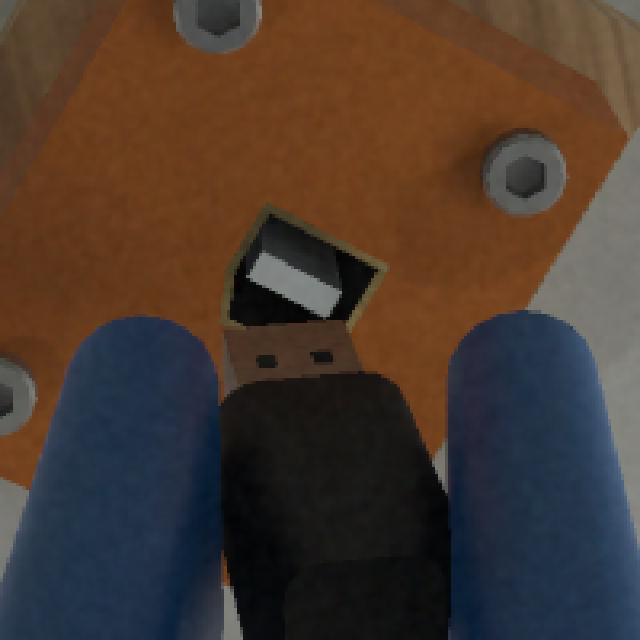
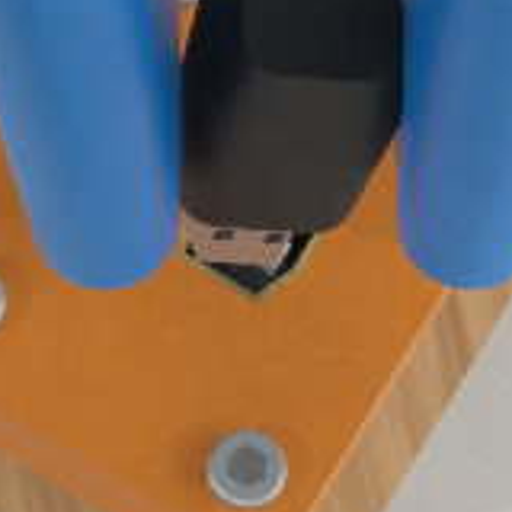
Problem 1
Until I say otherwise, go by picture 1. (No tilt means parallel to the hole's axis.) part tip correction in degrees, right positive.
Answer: 5
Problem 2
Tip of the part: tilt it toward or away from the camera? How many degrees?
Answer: Away, 2°
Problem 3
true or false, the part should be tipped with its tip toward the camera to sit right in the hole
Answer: false
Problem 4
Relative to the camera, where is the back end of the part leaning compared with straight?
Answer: Away from the camera
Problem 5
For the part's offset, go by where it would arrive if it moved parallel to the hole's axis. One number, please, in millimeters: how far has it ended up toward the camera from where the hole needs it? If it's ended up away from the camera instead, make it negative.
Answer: -2.2 mm
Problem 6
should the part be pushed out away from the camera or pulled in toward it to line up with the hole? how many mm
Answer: pulled in toward the camera, 2.2 mm
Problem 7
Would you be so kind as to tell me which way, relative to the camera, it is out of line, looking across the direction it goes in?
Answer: Away from the camera
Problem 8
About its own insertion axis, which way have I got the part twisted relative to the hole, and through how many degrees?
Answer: Counterclockwise, through 31 degrees.
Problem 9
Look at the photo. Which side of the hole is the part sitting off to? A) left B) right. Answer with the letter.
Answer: A
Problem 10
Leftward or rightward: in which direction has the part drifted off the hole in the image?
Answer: Leftward
